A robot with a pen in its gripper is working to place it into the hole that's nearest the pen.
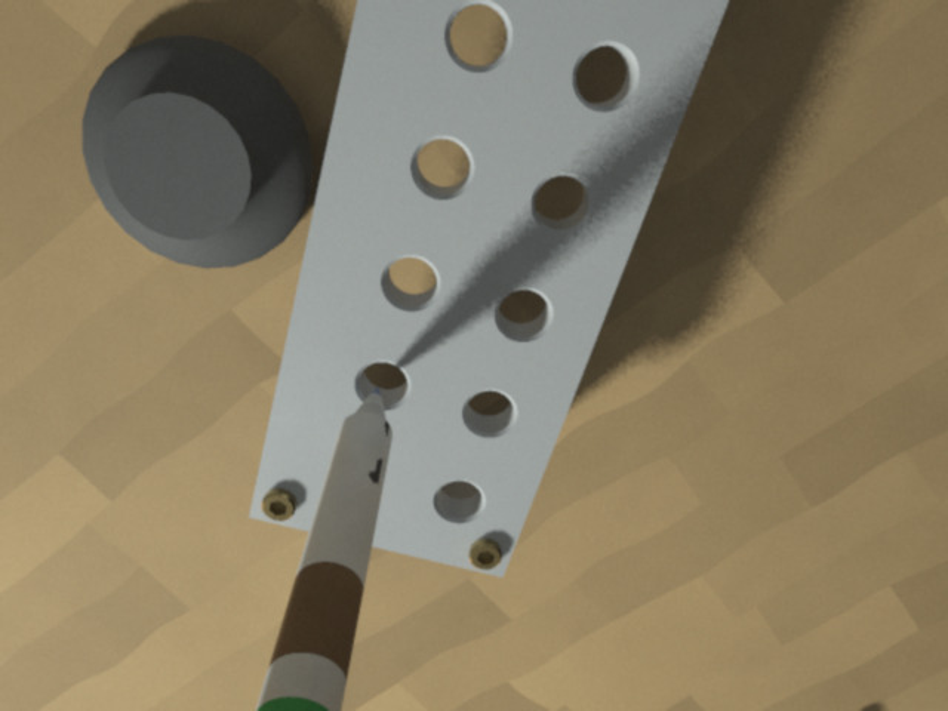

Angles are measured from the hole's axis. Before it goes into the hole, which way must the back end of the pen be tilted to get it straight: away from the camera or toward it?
The back end must be tilted 4° toward the camera.
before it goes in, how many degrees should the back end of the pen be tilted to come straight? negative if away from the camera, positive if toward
+4°
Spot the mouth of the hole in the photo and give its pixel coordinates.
(382, 385)
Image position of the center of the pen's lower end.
(377, 389)
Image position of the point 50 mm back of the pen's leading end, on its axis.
(327, 591)
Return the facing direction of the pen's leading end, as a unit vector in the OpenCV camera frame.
[0.01, -0.47, 0.88]
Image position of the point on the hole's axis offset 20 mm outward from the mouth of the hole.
(369, 440)
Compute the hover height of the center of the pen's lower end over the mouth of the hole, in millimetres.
2.1 mm
